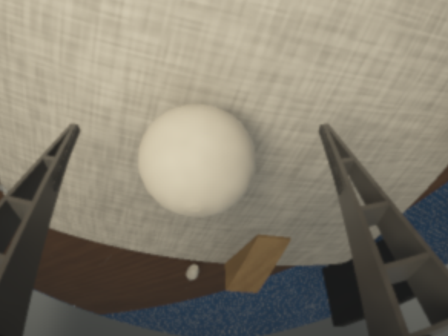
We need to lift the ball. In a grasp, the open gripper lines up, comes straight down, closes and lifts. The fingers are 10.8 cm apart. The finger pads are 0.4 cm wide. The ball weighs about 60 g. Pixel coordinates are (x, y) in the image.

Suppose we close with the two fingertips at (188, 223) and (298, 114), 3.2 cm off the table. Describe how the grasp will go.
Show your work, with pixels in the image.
Way in: clear.
The fingers overlap it by 1.6 cm from their tips.
They meet a corner or a slope.
That's too steep for friction to hold.
Answer: It slips out as the fingers close.
